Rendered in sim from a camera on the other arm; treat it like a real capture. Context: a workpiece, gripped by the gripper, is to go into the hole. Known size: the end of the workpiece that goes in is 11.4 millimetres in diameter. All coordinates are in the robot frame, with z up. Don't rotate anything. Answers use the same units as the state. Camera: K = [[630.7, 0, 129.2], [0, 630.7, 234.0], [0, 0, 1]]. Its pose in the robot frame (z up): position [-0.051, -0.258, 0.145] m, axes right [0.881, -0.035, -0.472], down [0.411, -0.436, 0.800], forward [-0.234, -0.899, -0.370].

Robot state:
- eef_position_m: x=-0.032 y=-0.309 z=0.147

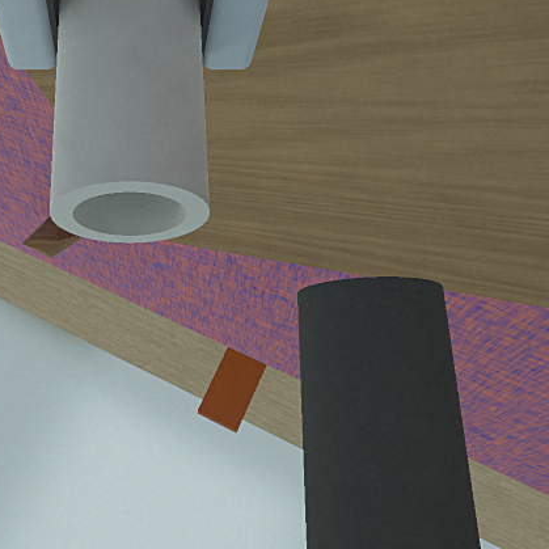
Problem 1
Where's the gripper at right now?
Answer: x=-0.032 y=-0.309 z=0.147
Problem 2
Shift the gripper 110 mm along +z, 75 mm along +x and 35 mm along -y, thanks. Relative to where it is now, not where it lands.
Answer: x=0.075 y=-0.035 z=0.110
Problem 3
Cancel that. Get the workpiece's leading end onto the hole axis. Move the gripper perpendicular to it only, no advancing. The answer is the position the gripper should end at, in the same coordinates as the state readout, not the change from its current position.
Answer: x=-0.049 y=-0.320 z=0.155
